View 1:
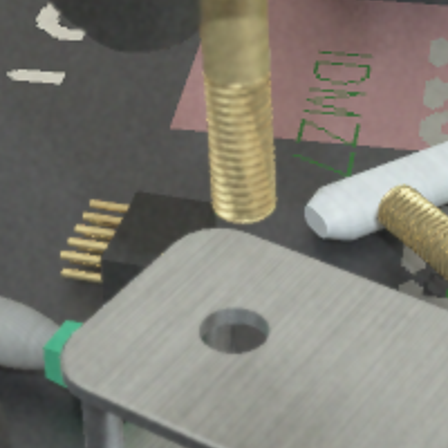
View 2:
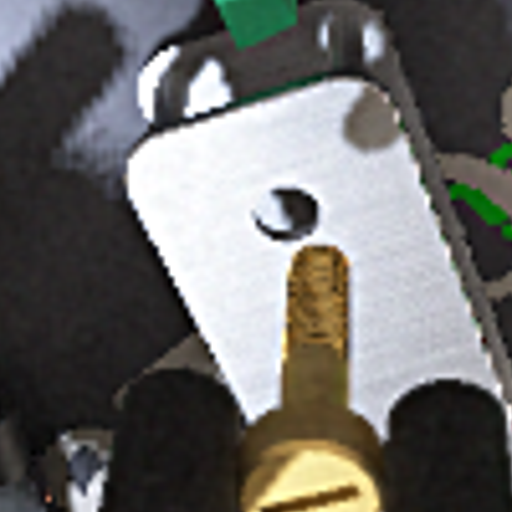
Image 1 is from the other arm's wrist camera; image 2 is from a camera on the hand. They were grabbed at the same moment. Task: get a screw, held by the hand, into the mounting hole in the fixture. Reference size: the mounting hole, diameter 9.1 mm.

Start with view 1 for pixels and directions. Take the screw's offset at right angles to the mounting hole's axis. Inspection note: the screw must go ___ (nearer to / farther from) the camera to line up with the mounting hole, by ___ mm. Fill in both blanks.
Nearer to, 4.9 mm
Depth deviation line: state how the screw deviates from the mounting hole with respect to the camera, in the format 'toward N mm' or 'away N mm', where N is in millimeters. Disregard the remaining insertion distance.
away 4.9 mm
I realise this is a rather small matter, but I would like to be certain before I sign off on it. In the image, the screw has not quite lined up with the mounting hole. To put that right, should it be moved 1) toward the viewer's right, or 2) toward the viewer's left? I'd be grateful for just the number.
2
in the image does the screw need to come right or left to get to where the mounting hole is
left
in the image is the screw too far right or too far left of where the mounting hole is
too far right
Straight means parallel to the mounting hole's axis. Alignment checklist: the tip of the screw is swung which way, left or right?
right
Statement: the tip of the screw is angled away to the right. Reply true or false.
true
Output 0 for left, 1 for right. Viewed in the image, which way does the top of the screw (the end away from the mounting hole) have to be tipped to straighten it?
1
